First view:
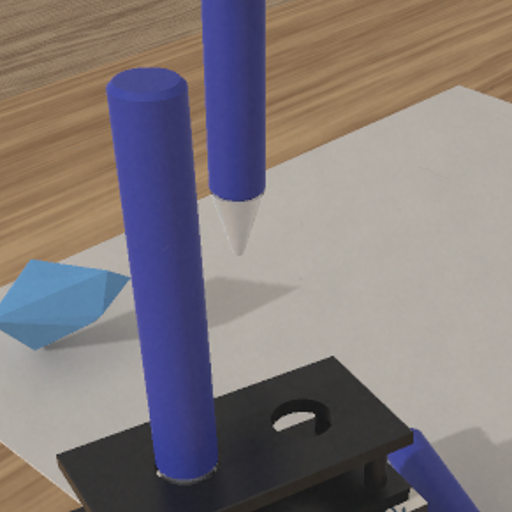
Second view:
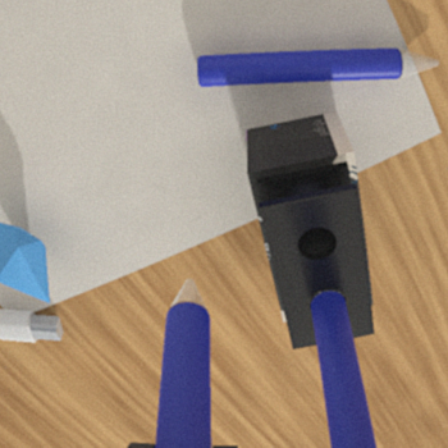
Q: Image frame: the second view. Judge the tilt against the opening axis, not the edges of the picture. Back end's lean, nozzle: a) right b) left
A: a

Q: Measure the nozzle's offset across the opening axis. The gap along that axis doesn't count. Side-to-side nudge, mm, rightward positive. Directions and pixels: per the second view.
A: 41.2 mm

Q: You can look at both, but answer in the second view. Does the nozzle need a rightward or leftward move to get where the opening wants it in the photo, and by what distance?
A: Rightward, 41.2 mm
